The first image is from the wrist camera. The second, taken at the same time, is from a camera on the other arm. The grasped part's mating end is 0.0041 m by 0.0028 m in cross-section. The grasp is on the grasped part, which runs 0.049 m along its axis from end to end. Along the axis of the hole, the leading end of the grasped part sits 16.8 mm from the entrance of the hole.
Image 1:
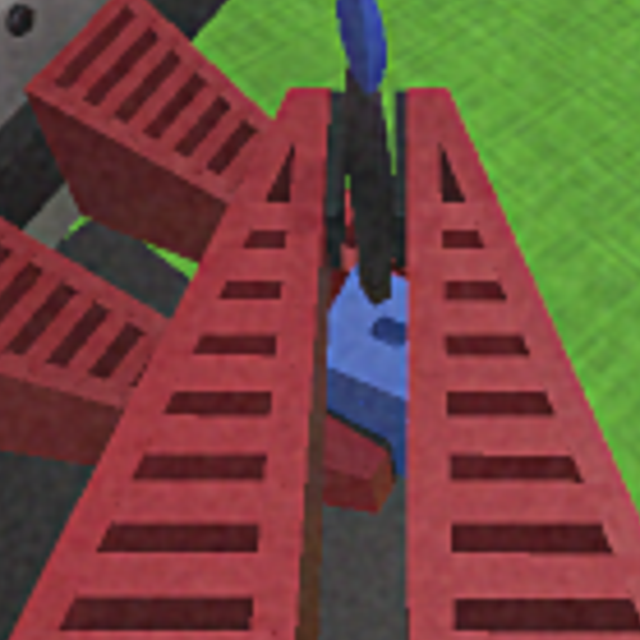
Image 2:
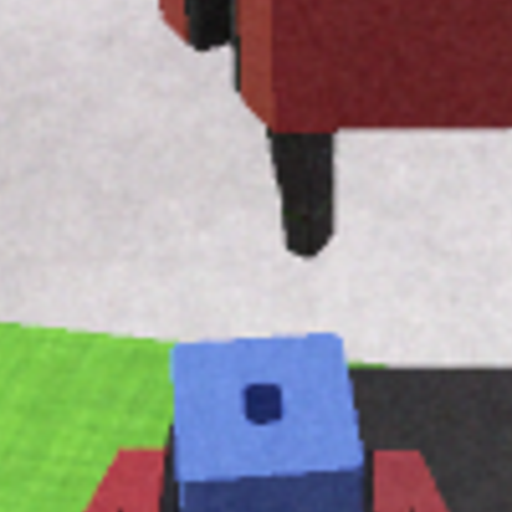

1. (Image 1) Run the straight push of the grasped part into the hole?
No. Swing the grasped part's tail end 2.7° closer to the camera, pivoting on its tip. Twist it 38.4° counterclockwise, as seen from its tail end. Move the grasped part 1.7 mm right and 3.6 mm farther from the camera. Then push it straight in.
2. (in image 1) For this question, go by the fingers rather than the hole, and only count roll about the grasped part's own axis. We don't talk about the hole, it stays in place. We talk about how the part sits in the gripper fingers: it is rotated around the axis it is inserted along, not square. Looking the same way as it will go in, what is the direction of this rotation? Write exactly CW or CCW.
CCW
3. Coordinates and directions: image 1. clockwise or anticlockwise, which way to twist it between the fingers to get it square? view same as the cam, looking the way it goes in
clockwise
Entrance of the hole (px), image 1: [390, 331]
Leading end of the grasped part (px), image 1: [375, 289]
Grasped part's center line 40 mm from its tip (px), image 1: [362, 49]
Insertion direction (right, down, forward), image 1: [0.01, 0.66, 0.75]
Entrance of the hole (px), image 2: [263, 402]
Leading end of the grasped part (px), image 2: [310, 240]
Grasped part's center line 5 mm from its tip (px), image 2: [307, 188]
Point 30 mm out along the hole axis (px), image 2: [252, 93]
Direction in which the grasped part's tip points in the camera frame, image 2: [0.04, 0.71, 0.71]
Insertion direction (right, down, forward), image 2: [0.00, 0.73, 0.68]
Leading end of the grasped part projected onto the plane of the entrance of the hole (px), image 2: [310, 399]
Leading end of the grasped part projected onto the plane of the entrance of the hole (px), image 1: [377, 358]
